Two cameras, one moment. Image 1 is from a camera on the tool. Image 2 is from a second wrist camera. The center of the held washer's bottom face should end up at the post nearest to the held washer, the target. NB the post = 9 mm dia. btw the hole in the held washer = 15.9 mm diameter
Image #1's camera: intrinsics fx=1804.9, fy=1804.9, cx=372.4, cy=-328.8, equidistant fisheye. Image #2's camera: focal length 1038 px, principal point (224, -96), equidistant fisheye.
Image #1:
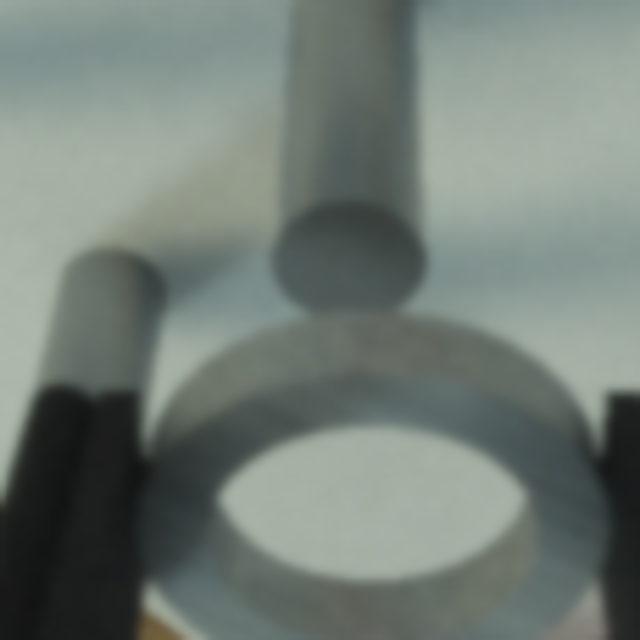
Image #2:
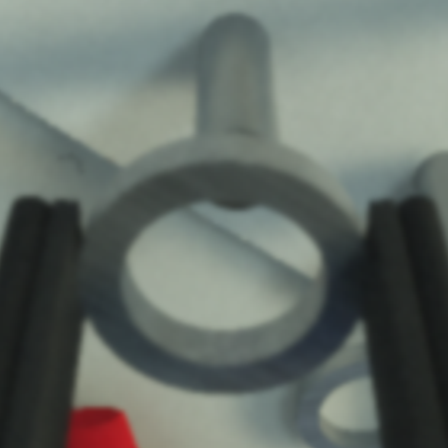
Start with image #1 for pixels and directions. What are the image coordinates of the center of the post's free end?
(349, 263)
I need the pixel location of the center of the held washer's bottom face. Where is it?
(372, 476)
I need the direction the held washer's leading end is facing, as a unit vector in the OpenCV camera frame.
[0.00, -0.33, 0.95]
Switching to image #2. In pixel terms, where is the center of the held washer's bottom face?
(224, 253)
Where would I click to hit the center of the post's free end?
(238, 171)
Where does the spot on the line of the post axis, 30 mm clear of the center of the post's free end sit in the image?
(243, 370)
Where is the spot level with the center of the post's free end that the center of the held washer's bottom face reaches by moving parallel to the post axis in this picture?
(224, 160)
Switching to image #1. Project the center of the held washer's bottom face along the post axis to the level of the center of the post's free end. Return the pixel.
(372, 280)
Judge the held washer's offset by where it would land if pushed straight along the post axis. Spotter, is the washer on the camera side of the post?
No
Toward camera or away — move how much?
1.2 mm toward the camera.
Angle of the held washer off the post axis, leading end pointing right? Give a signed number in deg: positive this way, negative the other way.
0
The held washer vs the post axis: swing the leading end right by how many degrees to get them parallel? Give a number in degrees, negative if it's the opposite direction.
0
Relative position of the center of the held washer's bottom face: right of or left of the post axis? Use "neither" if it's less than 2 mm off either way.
neither
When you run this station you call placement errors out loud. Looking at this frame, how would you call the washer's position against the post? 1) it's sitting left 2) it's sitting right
2
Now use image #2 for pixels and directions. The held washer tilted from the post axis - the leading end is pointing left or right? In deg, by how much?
0°
